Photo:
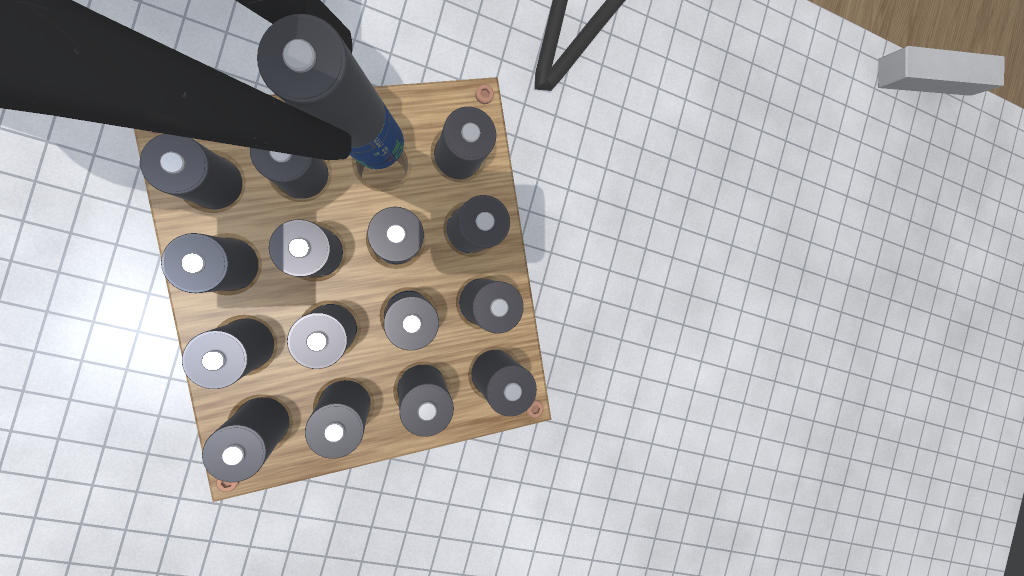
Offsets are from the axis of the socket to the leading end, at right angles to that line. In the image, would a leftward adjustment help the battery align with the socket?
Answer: No

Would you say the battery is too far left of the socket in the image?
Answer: Yes

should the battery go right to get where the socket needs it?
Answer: yes

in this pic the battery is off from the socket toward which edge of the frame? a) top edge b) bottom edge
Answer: a

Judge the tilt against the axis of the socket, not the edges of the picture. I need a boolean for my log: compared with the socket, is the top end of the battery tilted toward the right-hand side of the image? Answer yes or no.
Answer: no

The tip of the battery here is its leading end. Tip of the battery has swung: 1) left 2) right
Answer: 2

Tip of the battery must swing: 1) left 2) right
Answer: 1
